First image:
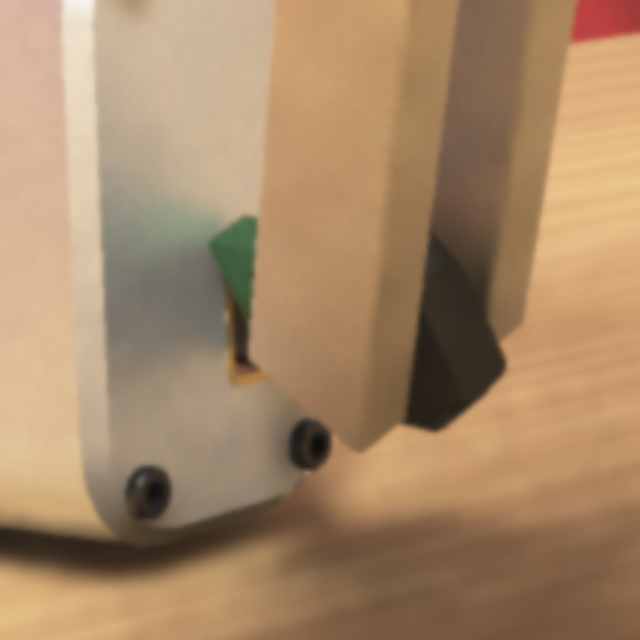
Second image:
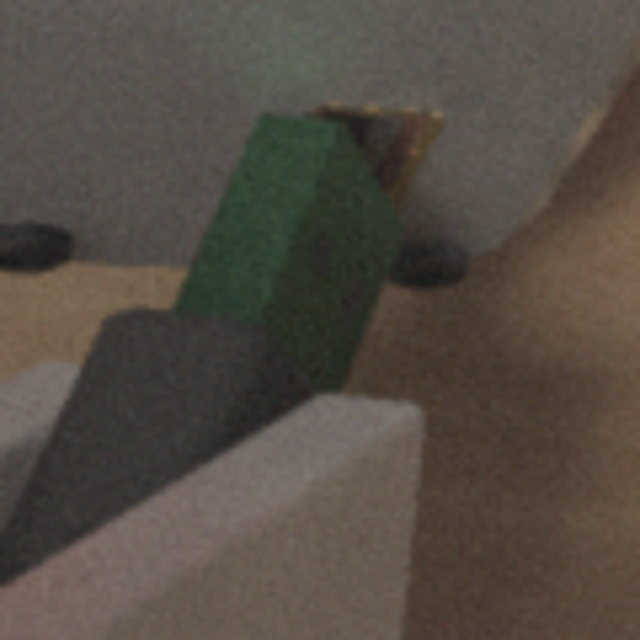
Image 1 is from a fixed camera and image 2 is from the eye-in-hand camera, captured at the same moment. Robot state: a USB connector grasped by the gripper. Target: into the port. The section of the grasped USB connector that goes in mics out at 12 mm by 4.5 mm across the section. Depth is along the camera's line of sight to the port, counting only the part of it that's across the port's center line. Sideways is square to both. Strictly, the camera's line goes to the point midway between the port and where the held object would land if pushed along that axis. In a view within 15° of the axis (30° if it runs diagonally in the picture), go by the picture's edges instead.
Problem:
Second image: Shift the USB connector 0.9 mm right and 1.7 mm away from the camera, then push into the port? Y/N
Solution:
No. Tilt the USB connector's back end 15° right, pivoting on its tip. Roll it 27° clockwise, as seen from its back end. Then make that move, and guide it straight in.
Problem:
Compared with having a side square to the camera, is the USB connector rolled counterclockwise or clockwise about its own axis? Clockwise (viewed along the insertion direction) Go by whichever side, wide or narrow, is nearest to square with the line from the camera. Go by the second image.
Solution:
Counterclockwise
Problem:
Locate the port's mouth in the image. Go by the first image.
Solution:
(251, 301)
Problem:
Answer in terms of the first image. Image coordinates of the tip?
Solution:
(254, 285)
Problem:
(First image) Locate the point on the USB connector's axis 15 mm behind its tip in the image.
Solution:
(357, 307)
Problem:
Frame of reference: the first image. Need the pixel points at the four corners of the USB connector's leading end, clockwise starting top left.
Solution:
(205, 242), (244, 212), (301, 328), (263, 358)
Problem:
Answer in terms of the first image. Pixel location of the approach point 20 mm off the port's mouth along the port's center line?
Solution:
(437, 319)
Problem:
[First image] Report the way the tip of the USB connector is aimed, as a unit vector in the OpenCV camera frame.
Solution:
[-0.68, -0.07, 0.73]
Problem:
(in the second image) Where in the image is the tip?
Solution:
(336, 170)
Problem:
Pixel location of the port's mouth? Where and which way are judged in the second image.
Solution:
(355, 160)
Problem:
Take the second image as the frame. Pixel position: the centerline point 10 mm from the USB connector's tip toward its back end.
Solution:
(260, 349)
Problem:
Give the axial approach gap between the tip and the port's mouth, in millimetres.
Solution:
1.3
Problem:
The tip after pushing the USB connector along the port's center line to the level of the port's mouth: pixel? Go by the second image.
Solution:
(339, 147)
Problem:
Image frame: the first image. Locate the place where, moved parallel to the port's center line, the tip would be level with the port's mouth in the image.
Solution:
(242, 284)
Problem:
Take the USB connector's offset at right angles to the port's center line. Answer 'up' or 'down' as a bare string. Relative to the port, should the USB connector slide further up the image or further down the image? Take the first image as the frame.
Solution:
down
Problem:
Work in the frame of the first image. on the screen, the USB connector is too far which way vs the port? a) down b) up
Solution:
b
